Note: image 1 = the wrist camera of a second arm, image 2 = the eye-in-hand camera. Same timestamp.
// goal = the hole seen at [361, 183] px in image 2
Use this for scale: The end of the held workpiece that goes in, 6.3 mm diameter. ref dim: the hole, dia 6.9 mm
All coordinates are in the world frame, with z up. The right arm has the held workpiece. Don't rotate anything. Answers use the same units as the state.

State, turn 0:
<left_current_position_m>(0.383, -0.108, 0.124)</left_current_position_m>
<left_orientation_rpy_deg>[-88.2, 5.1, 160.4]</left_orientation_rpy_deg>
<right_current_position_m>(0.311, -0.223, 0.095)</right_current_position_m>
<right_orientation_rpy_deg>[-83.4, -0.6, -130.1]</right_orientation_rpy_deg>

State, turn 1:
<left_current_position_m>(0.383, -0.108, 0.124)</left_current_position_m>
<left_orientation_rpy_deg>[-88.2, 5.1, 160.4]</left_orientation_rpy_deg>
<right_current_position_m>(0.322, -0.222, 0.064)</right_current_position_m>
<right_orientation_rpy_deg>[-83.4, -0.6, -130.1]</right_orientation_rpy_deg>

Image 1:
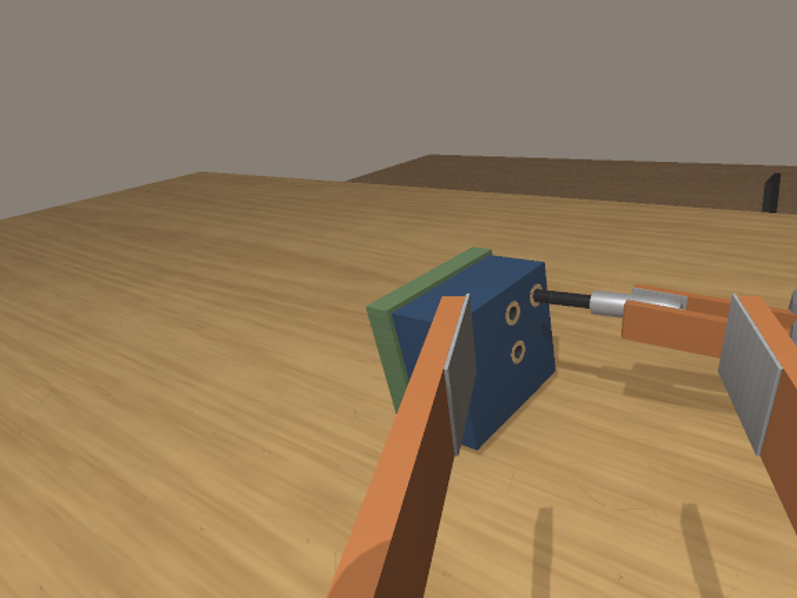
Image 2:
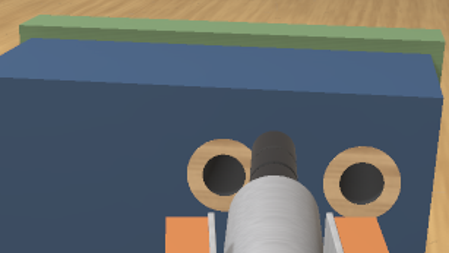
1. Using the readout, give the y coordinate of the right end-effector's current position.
-0.222 m
